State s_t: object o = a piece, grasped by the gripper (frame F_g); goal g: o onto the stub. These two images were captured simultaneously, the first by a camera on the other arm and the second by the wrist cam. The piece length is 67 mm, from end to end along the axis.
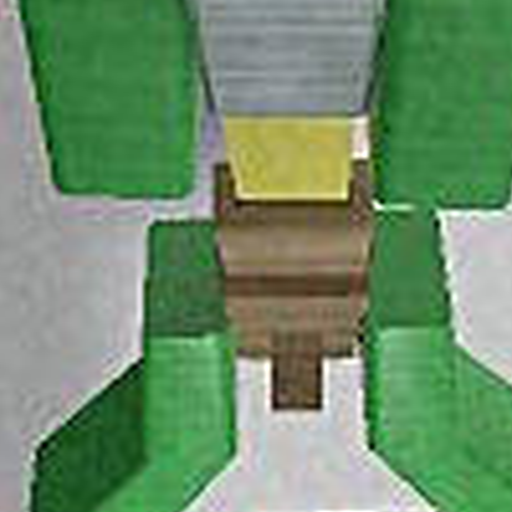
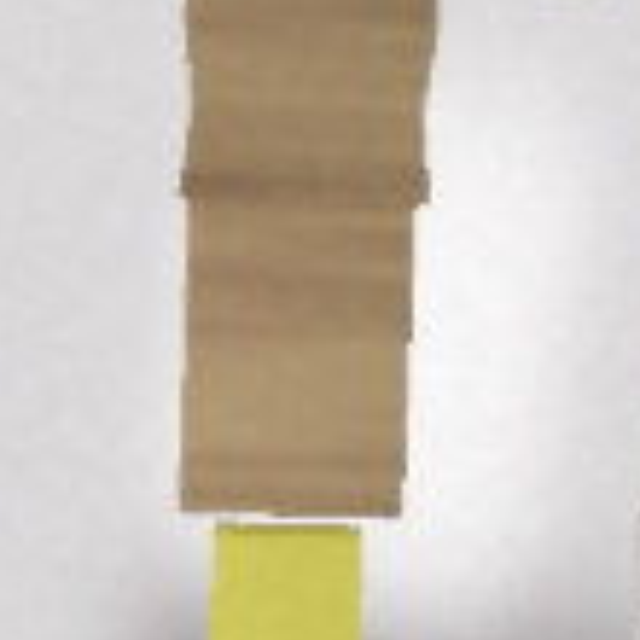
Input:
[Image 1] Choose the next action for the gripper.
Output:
It's lined up and straight, so guide it straight on.
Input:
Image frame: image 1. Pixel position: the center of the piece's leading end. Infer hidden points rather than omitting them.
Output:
x=292, y=195
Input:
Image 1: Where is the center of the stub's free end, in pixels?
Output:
x=292, y=190
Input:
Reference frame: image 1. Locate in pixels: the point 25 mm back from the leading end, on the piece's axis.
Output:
x=294, y=254
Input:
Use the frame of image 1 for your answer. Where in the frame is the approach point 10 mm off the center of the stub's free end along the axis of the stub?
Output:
x=293, y=217
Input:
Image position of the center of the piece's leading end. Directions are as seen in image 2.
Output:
x=289, y=508
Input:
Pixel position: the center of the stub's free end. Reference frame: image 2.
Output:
x=288, y=524
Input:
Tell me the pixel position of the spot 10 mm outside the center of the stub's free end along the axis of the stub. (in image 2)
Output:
x=294, y=364
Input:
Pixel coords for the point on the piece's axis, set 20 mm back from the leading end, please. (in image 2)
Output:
x=301, y=185
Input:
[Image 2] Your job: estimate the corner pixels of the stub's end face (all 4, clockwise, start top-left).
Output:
x=214, y=520, x=361, y=524, x=363, y=529, x=214, y=525
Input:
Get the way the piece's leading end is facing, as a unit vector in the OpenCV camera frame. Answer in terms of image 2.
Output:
[-0.04, 1.00, 0.09]
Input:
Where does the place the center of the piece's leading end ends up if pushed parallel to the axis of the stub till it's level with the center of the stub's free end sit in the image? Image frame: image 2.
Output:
x=288, y=525
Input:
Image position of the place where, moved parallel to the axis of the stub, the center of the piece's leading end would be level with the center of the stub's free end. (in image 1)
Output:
x=292, y=192
